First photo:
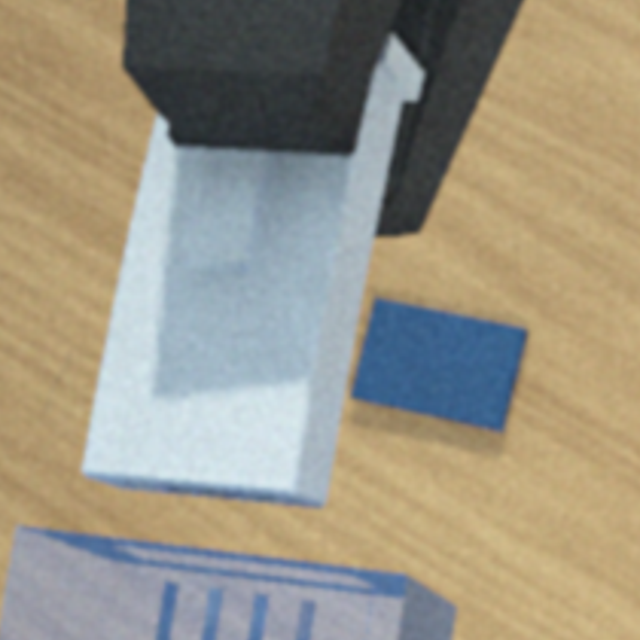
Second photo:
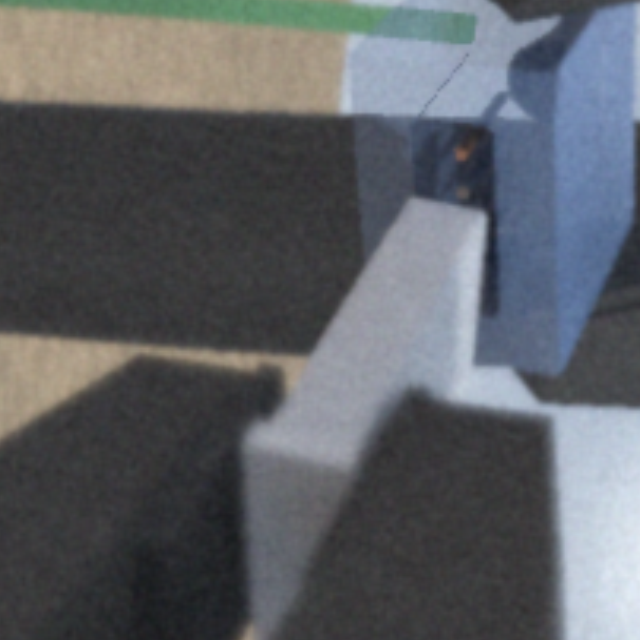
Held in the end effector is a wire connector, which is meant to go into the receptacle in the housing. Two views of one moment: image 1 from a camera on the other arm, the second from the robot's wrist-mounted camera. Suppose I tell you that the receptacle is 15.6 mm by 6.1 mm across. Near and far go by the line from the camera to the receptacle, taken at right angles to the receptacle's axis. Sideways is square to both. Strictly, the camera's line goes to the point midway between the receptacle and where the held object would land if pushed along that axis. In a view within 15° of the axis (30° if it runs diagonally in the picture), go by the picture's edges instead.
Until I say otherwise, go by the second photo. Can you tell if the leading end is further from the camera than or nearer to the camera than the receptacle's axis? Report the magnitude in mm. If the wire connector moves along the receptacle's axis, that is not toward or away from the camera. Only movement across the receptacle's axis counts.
3.0 mm further
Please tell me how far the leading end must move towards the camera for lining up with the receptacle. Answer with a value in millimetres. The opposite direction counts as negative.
3.0
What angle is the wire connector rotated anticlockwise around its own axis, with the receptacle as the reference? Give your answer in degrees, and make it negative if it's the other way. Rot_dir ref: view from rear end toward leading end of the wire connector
-8
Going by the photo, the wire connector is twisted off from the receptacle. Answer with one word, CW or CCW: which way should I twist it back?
CCW
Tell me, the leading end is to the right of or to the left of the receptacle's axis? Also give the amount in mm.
1.9 mm right
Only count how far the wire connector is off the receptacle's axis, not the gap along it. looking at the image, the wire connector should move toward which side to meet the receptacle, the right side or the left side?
the left side
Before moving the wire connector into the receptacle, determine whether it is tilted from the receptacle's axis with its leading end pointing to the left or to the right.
left
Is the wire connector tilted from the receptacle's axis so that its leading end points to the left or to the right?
left
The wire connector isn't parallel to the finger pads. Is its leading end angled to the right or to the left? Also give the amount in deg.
2° left
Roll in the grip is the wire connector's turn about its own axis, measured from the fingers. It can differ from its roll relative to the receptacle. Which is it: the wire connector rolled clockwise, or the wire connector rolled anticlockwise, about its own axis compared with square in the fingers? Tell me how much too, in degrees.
6° clockwise
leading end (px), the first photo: [201, 492]
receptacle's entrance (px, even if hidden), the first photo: [243, 566]
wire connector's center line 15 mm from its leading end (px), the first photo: [245, 256]
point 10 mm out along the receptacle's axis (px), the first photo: [272, 406]
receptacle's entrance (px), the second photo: [456, 221]
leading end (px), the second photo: [440, 295]
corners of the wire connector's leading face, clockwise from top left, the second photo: [409, 194], [487, 210], [471, 389], [398, 373]
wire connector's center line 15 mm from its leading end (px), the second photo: [373, 422]
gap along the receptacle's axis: 4.2 mm
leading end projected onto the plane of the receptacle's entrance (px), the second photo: [459, 264]
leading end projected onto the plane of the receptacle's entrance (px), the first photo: [189, 560]
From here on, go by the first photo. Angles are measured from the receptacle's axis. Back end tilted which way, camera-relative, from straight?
Toward the camera.
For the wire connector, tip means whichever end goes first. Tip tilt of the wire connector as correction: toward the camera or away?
As correction, the tip should be tilted 2° toward the camera.
